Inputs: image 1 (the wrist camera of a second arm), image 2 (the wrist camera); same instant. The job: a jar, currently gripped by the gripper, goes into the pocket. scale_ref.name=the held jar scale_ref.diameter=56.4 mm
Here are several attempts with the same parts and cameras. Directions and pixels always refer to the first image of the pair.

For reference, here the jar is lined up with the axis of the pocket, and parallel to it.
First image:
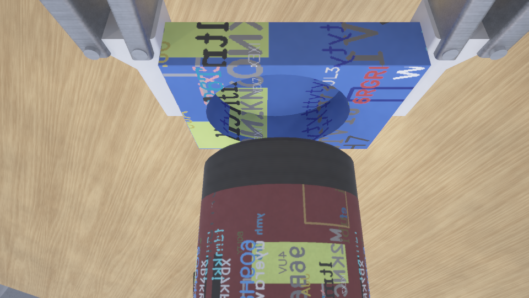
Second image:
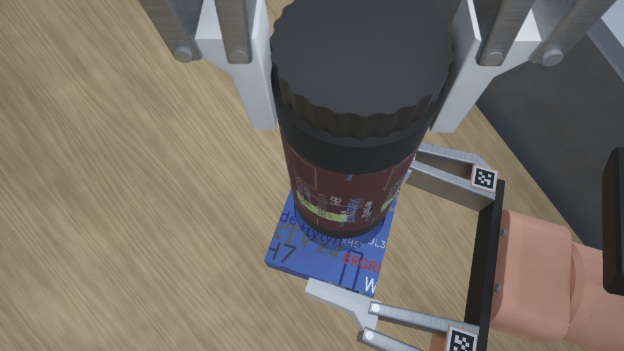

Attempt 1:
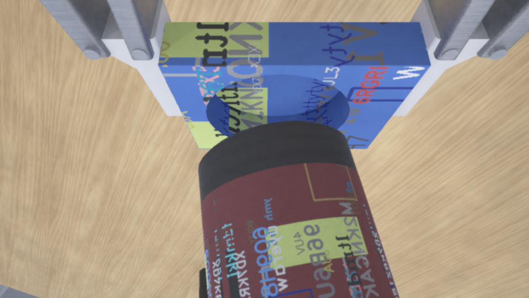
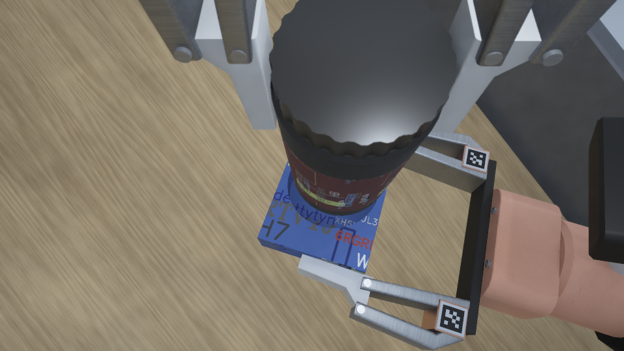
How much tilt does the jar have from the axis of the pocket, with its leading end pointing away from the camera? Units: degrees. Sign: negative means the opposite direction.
3
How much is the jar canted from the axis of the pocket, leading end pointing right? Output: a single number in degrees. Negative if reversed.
-10
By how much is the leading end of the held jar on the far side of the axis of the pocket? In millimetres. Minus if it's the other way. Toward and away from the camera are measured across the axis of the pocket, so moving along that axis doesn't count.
-3.0
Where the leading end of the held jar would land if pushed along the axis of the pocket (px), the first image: (272, 114)

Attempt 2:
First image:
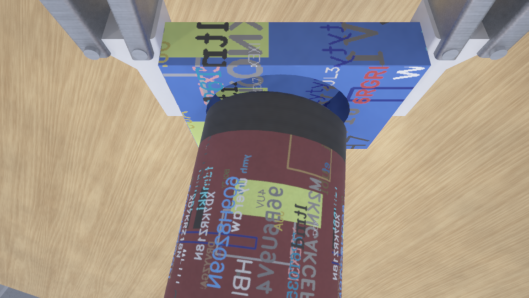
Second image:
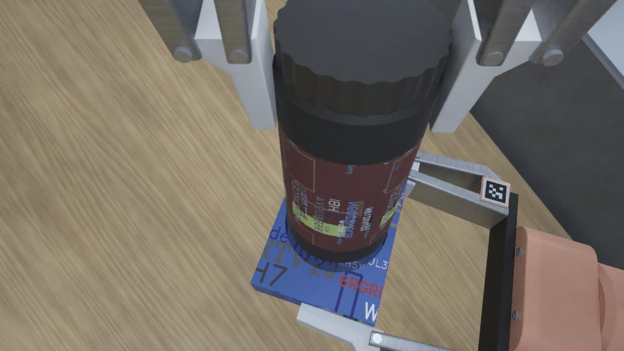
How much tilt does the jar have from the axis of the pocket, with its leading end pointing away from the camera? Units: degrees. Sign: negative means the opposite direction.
0
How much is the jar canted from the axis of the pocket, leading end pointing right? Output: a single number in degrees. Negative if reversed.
8
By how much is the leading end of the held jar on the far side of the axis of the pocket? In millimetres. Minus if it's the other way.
-0.4
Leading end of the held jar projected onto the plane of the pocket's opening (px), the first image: (275, 117)

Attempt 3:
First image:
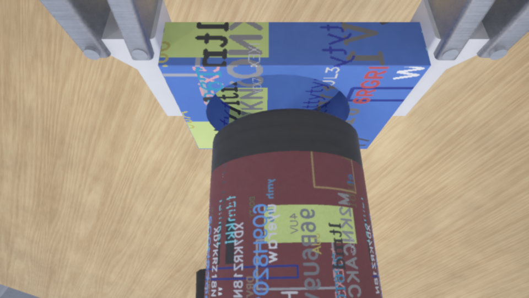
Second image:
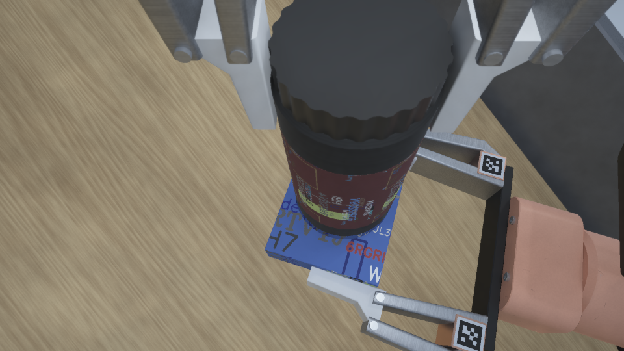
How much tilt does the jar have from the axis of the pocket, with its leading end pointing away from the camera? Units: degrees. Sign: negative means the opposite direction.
0
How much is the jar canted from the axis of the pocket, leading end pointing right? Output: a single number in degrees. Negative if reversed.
-1
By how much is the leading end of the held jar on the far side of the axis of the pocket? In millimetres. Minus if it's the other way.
-0.5
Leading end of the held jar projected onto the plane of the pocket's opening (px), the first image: (283, 116)
